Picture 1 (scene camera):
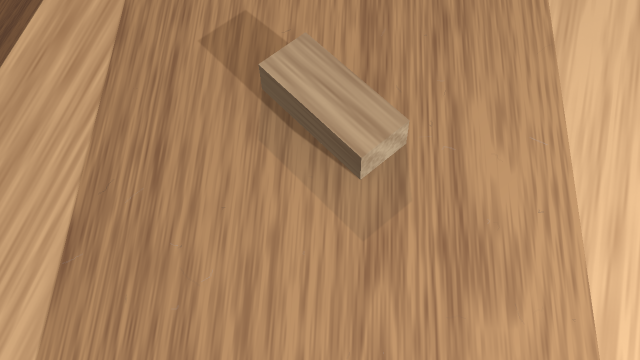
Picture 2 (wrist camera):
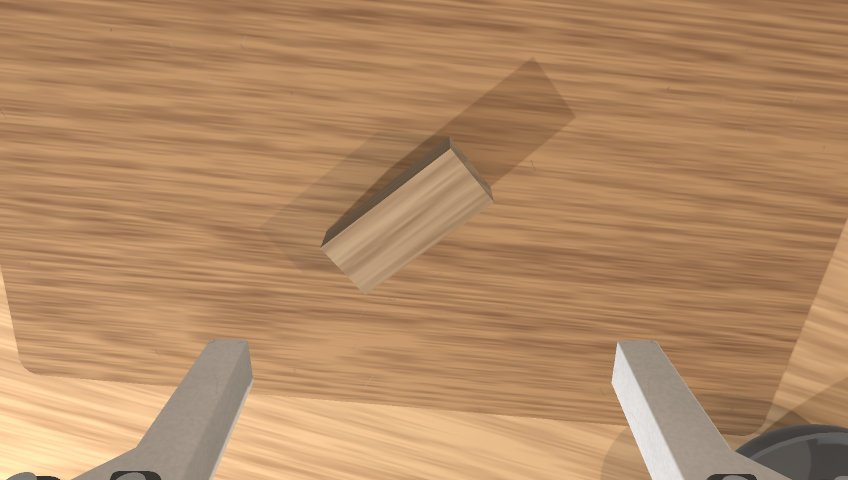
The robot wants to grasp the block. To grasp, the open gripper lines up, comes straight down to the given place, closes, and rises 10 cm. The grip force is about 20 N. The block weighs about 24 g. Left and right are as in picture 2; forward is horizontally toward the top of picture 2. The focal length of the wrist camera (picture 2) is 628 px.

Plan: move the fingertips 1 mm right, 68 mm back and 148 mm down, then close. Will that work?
No.
